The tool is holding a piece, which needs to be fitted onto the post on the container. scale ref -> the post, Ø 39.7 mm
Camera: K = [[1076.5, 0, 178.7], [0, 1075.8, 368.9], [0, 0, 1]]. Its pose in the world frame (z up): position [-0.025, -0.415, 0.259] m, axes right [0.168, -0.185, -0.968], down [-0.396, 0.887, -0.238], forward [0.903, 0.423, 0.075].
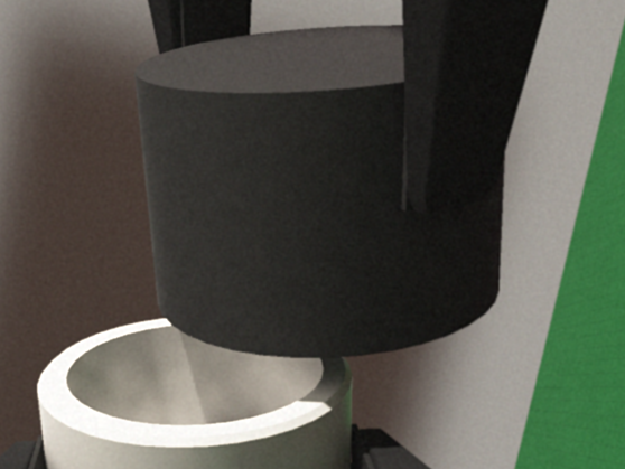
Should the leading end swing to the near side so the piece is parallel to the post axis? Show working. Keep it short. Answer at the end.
If it were straight, the piece would be seen about 71° from end-on
It's seen about 69° from end-on
Its back end leans 71 - 69 = 2° to the near side, so its leading end points to the far side
Answer: Yes
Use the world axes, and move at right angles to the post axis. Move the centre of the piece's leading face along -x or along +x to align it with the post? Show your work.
Move right ≈ -17.1 mm, along [0.11, -0.23, -0.97]
Move to the far side ≈ -10.5 mm, along [0.99, 0.03, 0.10]
x: -17.1 × 0.11 + -10.5 × 0.99 = -12.3 mm
Answer: -x
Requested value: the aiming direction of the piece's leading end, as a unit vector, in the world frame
[0.04, 0.96, -0.27]
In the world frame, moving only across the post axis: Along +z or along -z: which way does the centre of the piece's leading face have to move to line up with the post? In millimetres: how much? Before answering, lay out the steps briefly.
Move right ≈ -17.1 mm, along [0.11, -0.23, -0.97]
Move to the far side ≈ -10.5 mm, along [0.99, 0.03, 0.10]
z: -17.1 × -0.97 + -10.5 × 0.1 = 15.5 mm
Answer: +z, 15.5 mm
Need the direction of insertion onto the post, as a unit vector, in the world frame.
[0.00, 0.97, -0.24]
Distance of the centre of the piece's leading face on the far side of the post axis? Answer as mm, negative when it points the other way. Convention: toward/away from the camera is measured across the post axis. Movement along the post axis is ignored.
10.5
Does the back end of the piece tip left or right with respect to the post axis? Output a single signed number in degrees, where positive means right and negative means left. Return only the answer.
-2
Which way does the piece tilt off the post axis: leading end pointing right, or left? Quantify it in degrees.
Right, 2°
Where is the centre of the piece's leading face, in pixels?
x=324, y=288
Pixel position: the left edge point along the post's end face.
x=46, y=372
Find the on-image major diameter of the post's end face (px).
300 px
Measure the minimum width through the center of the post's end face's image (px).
120 px
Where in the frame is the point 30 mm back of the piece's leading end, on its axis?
x=317, y=56
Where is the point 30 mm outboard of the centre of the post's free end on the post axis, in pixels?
x=182, y=131
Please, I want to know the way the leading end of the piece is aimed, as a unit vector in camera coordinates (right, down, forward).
[0.09, 0.90, 0.42]
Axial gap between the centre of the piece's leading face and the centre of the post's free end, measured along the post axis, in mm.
6.6 mm
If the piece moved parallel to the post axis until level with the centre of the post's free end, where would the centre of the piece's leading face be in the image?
x=324, y=335
